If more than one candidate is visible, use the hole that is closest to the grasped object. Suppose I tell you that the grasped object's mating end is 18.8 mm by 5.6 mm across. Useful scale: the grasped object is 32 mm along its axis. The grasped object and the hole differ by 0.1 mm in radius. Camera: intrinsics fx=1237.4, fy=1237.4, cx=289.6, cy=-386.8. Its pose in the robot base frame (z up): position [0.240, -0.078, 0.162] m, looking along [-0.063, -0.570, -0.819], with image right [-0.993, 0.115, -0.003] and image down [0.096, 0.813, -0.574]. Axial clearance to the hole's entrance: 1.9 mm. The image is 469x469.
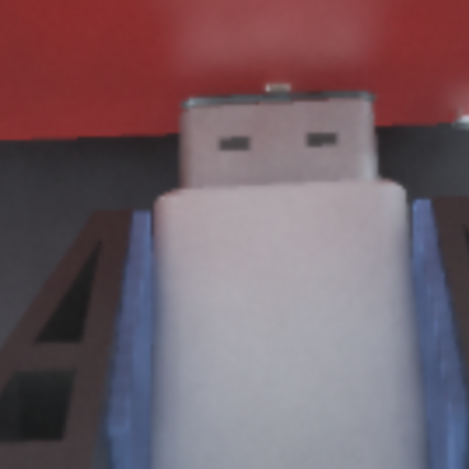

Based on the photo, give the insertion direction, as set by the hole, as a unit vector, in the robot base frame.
[-0.08, -1.00, 0.00]
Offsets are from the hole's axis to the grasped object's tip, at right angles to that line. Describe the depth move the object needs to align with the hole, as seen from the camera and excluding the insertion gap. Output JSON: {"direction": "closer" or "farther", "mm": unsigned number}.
{"direction": "farther", "mm": 4.9}
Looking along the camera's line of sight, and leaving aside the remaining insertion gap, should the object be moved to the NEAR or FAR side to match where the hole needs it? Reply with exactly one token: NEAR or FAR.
FAR
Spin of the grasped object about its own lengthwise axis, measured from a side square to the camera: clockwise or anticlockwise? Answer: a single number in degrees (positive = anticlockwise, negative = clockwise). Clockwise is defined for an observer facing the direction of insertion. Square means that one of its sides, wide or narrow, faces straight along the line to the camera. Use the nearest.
0
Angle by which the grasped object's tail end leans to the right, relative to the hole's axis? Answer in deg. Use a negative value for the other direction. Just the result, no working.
1
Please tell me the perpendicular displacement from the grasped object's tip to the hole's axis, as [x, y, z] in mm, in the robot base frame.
[-0.2, 0.0, -4.9]
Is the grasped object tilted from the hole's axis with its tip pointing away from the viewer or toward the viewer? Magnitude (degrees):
3 degrees away
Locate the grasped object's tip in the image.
[276, 109]
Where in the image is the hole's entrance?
[278, 101]
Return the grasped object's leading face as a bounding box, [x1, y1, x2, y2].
[180, 97, 371, 120]
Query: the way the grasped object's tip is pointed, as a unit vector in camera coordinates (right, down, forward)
[-0.05, -0.79, 0.61]
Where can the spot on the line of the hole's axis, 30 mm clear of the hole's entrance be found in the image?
[289, 458]
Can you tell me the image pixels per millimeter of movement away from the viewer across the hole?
2.5
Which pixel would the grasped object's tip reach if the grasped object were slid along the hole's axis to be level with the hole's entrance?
[276, 88]
